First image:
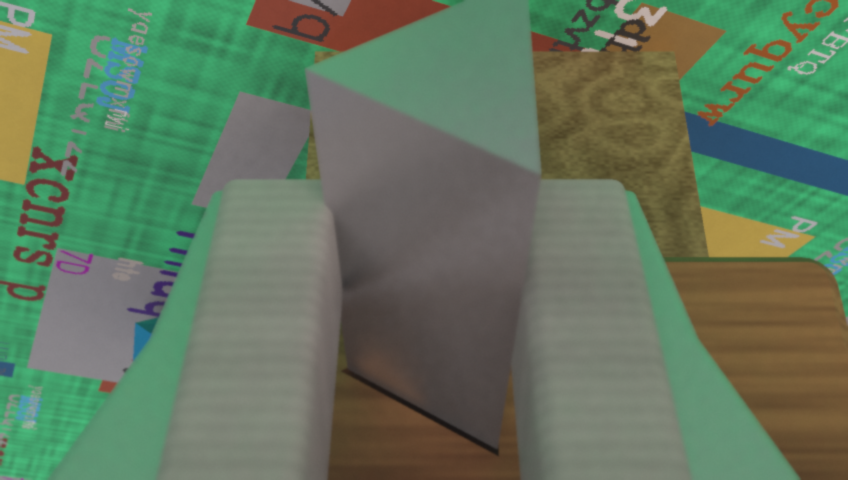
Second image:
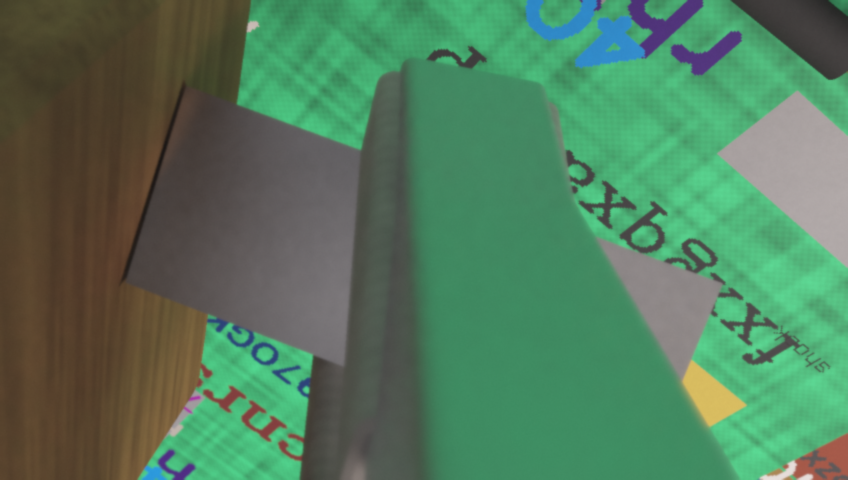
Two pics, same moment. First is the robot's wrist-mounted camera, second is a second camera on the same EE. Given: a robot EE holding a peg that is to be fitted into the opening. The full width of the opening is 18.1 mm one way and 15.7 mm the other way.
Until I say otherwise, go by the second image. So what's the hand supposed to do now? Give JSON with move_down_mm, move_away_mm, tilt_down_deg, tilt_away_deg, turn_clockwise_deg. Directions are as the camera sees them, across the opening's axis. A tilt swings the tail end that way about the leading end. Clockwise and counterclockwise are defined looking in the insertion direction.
{"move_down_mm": 0.0, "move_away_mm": -0.2, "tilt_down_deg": 0, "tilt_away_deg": 0, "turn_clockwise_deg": 0}
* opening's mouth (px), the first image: (443, 371)
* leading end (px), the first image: (445, 368)
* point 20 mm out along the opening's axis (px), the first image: (447, 270)
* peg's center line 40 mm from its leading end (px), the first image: (455, 116)
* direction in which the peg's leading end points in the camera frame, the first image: [0.00, 0.54, 0.84]
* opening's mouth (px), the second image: (174, 179)
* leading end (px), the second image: (176, 180)
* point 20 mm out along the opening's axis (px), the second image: (391, 262)
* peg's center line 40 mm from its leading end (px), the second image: (618, 346)
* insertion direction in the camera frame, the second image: [-0.93, -0.35, 0.08]
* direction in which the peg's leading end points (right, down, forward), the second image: [-0.93, -0.35, 0.07]
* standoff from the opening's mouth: 0 mm
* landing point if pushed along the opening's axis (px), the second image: (174, 180)
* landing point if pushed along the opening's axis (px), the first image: (445, 369)
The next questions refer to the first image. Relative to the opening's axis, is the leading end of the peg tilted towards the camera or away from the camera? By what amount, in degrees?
0°
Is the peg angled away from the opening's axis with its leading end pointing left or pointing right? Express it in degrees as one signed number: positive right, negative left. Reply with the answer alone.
0
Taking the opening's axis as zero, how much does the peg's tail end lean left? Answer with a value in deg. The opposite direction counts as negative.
0
